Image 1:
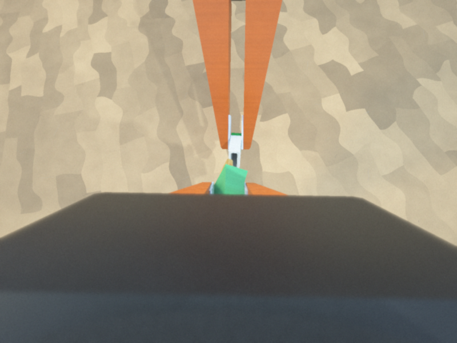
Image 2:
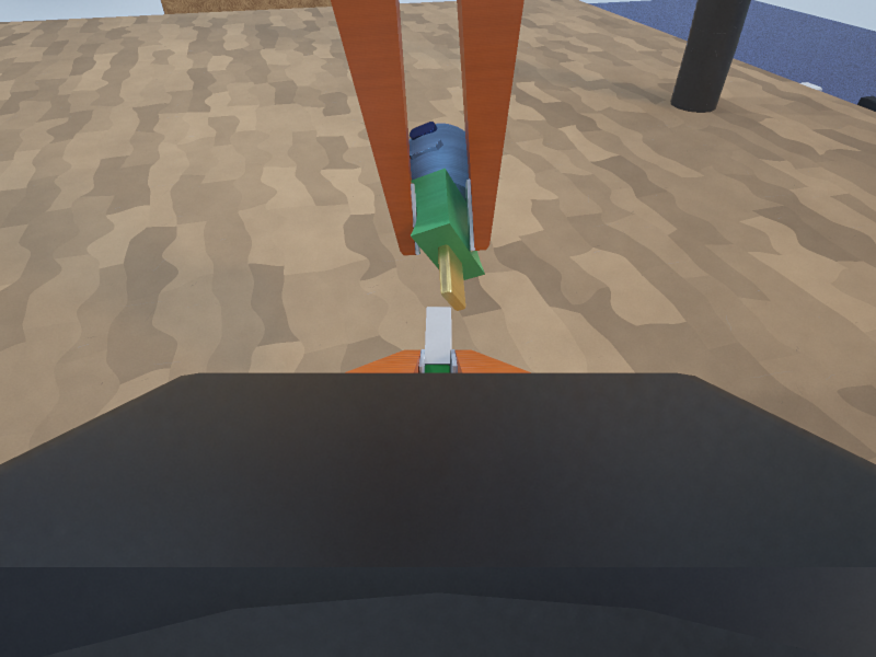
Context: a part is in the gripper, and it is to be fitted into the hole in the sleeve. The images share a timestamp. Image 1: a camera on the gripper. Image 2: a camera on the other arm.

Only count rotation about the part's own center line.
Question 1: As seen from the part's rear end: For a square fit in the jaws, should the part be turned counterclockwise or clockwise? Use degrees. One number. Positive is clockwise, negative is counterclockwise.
-22
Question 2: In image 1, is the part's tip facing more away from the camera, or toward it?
away
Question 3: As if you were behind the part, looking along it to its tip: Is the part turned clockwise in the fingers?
yes
